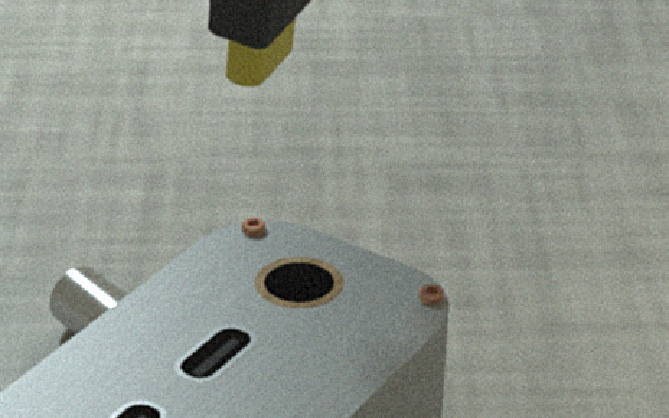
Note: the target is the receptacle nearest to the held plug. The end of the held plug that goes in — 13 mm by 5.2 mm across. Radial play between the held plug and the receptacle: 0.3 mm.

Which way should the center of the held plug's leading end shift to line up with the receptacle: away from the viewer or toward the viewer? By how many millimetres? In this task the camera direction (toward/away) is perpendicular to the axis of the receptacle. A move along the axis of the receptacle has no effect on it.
away, 2 mm

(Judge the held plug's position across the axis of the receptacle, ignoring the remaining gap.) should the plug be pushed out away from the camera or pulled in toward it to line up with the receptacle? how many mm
pushed out away from the camera, 2 mm

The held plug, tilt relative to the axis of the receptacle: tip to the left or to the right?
left

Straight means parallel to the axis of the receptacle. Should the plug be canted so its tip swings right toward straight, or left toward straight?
Right

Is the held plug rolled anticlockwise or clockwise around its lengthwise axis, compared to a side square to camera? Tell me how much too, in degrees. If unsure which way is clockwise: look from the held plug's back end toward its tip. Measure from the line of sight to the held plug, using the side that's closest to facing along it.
clockwise, 22.5 deg

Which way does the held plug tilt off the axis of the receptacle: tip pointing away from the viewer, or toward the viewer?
away

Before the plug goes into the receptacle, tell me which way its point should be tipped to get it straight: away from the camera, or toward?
Toward

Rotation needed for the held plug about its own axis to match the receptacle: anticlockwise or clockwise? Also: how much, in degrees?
clockwise, 9.9 deg

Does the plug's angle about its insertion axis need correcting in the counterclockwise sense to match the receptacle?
No.

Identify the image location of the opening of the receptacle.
(216,352)

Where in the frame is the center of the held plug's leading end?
(259,62)

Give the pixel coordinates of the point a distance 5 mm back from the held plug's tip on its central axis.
(262,29)

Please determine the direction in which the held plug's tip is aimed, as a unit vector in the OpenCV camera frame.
[-0.12, 0.71, 0.70]

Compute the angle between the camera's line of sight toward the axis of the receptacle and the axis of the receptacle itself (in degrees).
52.7 deg

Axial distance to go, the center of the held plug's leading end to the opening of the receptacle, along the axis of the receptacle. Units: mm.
50 mm

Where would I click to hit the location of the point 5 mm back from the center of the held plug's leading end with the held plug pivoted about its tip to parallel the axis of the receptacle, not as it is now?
(258,27)

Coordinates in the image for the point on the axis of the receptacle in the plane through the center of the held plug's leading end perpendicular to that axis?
(203,54)

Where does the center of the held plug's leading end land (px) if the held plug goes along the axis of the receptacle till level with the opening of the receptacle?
(265,361)
